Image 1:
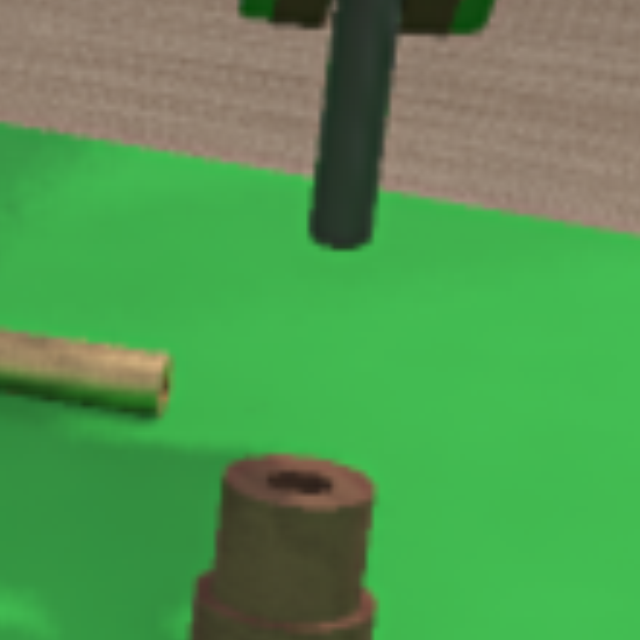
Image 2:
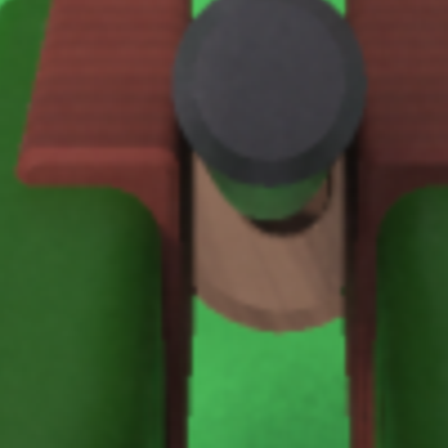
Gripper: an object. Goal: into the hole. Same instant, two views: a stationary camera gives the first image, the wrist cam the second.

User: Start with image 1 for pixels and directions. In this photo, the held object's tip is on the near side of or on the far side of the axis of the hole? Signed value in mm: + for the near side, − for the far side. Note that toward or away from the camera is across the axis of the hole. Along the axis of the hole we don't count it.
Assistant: 0
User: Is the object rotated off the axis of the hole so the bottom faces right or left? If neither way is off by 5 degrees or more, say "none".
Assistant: none
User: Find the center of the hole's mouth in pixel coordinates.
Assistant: [299, 480]
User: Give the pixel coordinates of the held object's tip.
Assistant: [338, 242]
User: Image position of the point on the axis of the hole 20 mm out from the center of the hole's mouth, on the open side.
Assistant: [318, 327]
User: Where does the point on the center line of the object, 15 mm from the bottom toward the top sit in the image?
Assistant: [354, 119]
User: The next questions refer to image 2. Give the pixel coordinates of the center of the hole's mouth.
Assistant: [282, 181]
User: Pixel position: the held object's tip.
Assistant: [268, 156]
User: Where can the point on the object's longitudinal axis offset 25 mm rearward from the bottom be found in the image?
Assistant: [268, 131]
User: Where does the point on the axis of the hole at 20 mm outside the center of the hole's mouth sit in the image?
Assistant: [284, 170]
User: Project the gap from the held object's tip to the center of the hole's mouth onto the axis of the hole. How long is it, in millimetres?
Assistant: 31 mm
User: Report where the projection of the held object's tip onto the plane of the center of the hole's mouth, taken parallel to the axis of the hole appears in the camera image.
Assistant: [268, 176]
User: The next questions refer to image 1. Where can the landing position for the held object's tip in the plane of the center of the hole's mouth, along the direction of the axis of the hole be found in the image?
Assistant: [309, 482]
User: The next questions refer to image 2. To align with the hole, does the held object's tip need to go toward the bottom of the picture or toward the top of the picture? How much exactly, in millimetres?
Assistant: 0 mm
